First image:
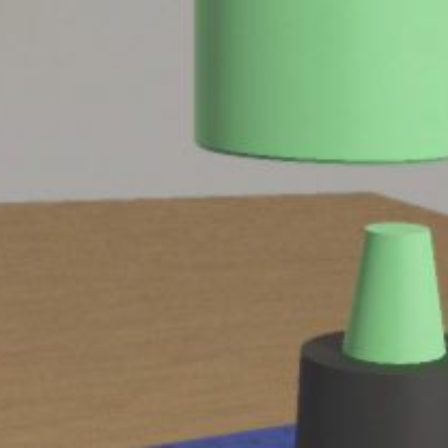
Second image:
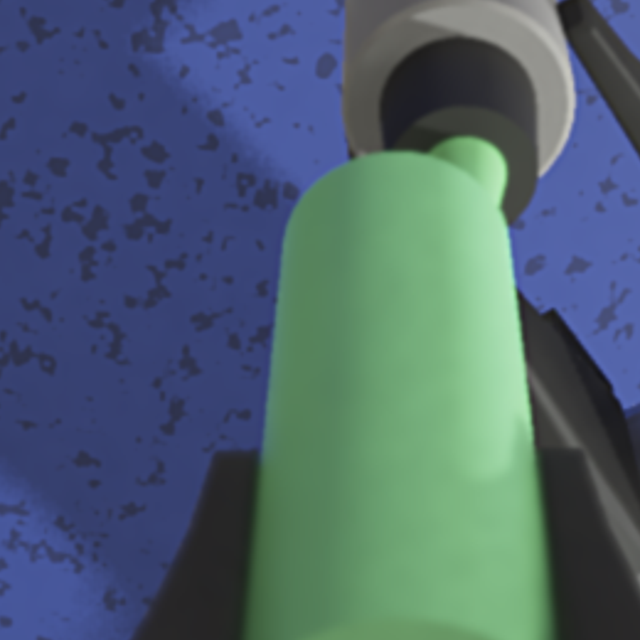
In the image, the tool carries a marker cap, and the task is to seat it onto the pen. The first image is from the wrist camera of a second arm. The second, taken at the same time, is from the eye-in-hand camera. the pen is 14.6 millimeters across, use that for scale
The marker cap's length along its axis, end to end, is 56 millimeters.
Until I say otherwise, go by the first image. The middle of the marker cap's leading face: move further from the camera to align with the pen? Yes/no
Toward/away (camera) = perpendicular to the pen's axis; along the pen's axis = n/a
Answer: No
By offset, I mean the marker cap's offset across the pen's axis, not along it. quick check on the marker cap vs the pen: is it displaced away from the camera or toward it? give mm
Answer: away from the camera, 3.1 mm
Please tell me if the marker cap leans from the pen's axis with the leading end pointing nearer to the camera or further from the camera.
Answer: Nearer
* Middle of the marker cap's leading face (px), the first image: [326, 149]
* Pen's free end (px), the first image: [397, 228]
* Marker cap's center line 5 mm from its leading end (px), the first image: [328, 73]
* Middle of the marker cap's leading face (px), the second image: [395, 253]
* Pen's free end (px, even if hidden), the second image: [466, 224]
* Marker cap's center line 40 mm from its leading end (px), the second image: [398, 561]
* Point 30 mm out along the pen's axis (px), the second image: [483, 440]
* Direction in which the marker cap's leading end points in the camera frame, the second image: [0.02, -0.55, 0.83]
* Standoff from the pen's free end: 4.7 mm
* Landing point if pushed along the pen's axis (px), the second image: [395, 224]
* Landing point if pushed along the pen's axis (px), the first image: [325, 218]
